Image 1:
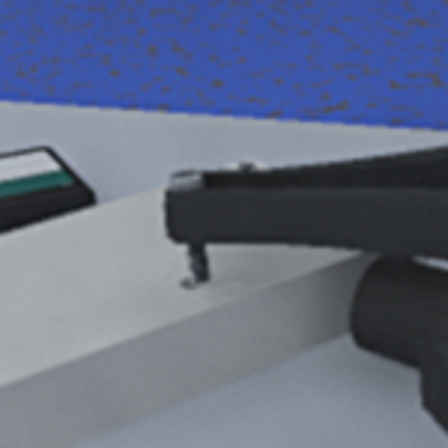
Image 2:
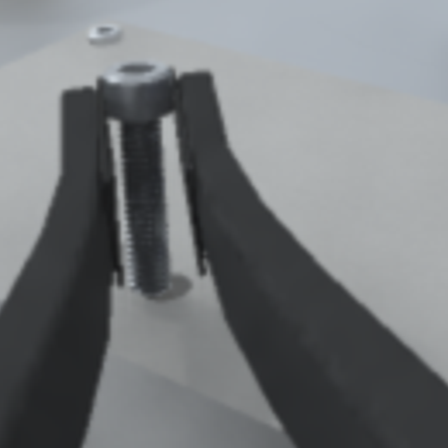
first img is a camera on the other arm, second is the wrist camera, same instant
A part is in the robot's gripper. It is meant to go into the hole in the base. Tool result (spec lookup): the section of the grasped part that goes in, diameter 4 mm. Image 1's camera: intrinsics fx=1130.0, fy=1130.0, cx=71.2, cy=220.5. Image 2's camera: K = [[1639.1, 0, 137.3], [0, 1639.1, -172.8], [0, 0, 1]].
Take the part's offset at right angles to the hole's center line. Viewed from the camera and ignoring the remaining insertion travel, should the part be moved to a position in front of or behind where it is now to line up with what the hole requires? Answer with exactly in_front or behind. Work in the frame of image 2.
behind

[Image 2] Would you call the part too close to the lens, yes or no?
Yes

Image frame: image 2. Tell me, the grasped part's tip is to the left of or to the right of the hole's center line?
left

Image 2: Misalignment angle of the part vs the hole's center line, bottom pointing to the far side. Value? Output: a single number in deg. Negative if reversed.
-5.0

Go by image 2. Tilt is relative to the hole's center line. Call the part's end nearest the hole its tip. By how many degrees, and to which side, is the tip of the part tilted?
4.0° to the left

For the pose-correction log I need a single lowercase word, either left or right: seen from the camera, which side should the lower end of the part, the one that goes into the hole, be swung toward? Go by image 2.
right

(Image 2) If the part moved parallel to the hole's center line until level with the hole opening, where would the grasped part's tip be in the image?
(152, 299)

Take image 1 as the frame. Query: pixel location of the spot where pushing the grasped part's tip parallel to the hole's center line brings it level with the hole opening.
(201, 286)

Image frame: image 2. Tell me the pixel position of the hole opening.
(166, 287)

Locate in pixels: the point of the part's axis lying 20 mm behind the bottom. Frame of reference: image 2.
(136, 75)

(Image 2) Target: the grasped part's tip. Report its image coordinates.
(150, 287)

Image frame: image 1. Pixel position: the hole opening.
(192, 283)

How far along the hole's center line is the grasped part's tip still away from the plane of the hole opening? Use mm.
1.2 mm

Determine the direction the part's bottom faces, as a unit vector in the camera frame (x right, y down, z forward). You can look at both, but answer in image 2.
[0.06, 0.99, 0.15]

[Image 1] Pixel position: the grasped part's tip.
(200, 280)
